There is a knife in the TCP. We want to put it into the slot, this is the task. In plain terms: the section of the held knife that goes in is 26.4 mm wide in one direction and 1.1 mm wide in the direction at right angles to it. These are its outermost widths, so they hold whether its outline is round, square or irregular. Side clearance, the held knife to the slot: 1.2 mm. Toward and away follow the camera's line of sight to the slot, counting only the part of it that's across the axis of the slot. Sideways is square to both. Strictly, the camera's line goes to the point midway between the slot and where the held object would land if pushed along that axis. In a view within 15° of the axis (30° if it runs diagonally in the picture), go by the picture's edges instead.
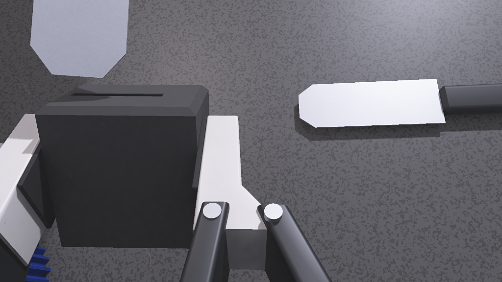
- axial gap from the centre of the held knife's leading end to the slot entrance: 7.3 mm
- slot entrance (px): (117, 94)
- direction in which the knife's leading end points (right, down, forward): [-0.03, 1.00, -0.08]
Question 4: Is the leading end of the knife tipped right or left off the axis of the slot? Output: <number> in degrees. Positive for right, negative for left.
-11
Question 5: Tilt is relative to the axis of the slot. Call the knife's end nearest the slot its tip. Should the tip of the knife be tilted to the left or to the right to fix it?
The tip should be tilted to the right.
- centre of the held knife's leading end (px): (77, 76)
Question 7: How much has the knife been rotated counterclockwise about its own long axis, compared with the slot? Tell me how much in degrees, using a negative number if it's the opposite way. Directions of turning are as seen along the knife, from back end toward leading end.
12
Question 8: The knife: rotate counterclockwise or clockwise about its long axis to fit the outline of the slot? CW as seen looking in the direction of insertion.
clockwise
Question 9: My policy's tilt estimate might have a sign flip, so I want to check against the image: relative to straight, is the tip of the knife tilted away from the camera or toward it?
The tip is tilted toward the camera.
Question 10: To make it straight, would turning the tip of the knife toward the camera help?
No
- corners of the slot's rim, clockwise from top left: (70, 95), (74, 92), (163, 93), (161, 96)
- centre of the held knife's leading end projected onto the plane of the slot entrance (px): (81, 100)
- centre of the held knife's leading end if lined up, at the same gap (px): (114, 71)
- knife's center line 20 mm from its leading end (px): (82, 10)
